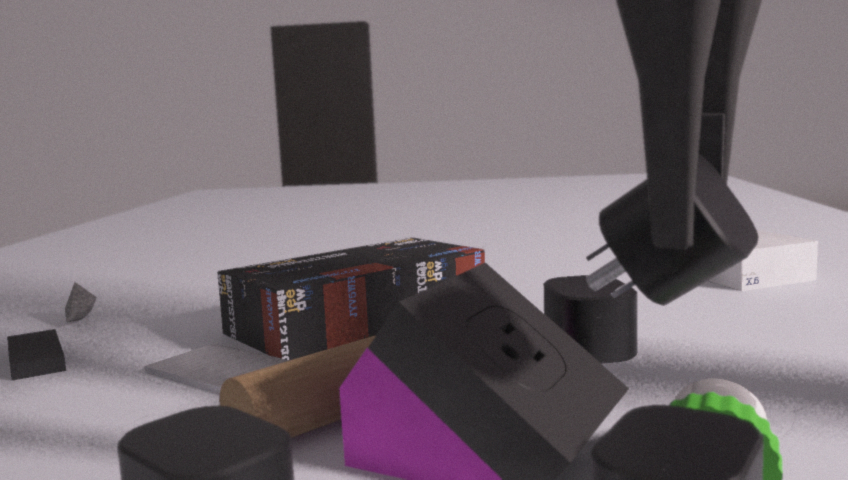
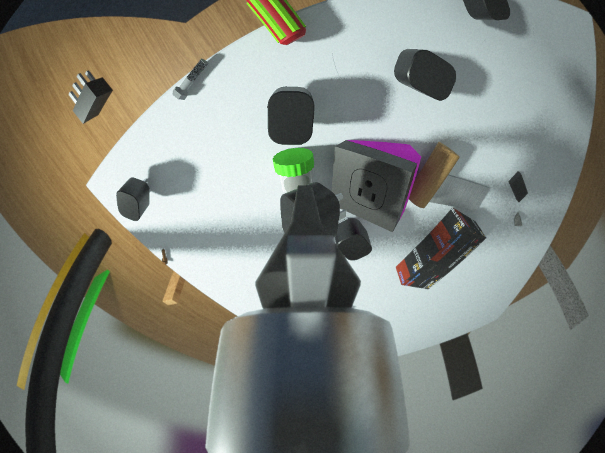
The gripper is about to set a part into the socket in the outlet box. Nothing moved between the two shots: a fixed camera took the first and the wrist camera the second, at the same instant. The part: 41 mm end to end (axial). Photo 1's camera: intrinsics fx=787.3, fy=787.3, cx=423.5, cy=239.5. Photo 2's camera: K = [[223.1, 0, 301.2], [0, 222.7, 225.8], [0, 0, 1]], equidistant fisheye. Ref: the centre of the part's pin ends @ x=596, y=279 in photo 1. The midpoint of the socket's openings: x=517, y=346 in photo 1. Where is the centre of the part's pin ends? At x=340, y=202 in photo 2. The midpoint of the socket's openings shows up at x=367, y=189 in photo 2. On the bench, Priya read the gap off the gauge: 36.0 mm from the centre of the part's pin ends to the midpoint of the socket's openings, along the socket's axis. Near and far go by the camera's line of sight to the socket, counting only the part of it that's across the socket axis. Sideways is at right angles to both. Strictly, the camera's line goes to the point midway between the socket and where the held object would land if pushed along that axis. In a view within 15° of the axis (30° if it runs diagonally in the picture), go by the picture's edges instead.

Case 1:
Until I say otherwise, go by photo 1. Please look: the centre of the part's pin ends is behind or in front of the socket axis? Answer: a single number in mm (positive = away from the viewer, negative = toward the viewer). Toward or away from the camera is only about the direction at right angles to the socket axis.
-6
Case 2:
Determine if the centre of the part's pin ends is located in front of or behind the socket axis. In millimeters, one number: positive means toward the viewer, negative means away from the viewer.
6
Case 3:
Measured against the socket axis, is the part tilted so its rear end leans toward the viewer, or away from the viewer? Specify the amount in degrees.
3° toward
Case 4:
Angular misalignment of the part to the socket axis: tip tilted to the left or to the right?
left
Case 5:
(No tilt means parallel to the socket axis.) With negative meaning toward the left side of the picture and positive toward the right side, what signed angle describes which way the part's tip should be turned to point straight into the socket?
+17°
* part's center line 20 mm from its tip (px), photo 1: x=654, y=242
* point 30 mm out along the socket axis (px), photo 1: x=573, y=276
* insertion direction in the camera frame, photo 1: [-0.50, 0.75, 0.43]
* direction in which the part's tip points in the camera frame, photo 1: [-0.68, 0.53, 0.51]
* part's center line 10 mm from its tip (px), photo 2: x=330, y=207
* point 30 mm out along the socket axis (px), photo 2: x=351, y=207
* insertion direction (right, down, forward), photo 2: [0.61, -0.55, 0.57]
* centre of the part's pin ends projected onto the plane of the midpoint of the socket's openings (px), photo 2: x=361, y=181
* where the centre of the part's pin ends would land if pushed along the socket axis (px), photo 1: x=526, y=365
